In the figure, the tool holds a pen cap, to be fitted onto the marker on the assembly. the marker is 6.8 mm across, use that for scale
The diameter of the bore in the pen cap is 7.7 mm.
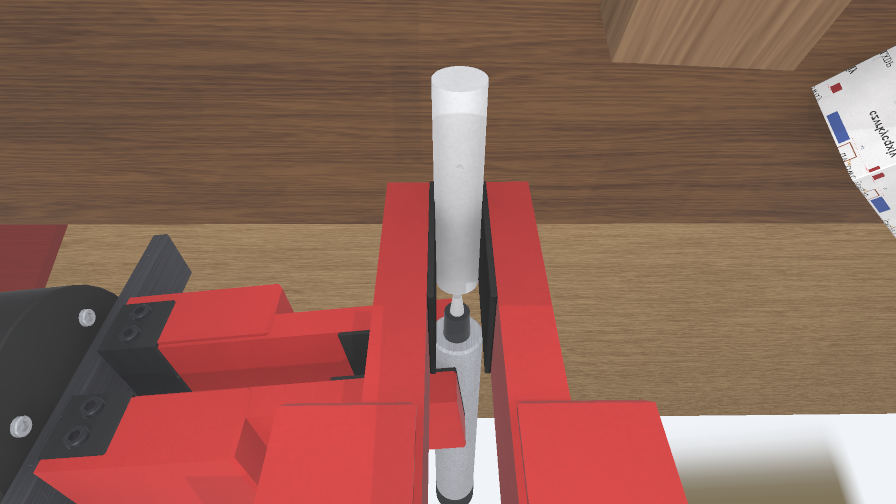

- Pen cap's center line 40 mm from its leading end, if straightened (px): (459, 122)
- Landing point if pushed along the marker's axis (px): (457, 294)
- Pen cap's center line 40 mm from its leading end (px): (459, 122)
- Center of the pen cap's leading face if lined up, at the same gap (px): (457, 281)
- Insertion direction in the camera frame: [0.00, 0.73, 0.69]
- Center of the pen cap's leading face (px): (457, 280)
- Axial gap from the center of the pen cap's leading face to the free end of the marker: 4.9 mm
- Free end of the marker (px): (457, 295)
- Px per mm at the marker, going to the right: 4.3
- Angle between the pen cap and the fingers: 90.0°
